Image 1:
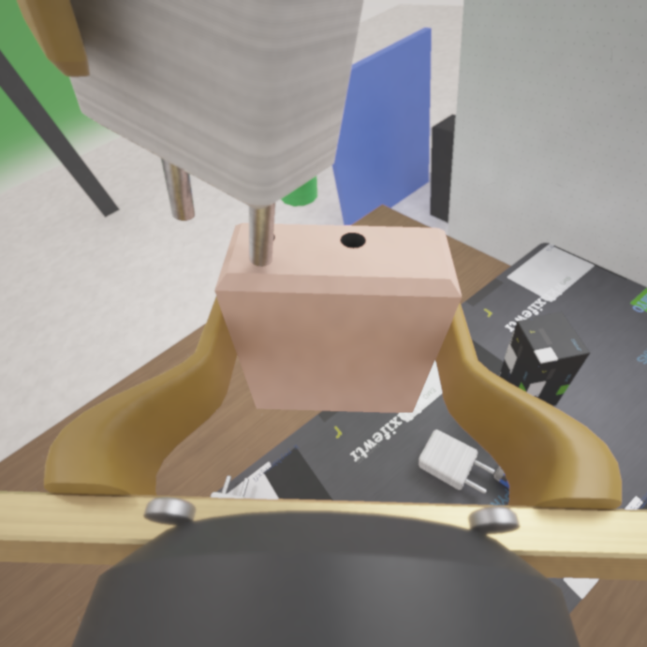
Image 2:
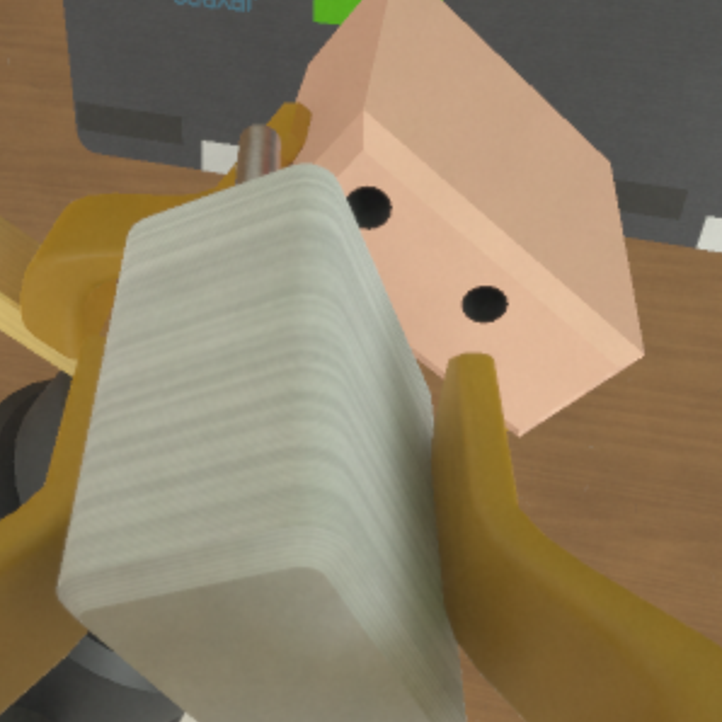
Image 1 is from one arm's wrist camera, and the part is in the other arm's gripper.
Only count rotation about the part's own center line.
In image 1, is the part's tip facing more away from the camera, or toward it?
Away

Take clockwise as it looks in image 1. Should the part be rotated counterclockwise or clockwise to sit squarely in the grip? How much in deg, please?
24.5 degrees clockwise
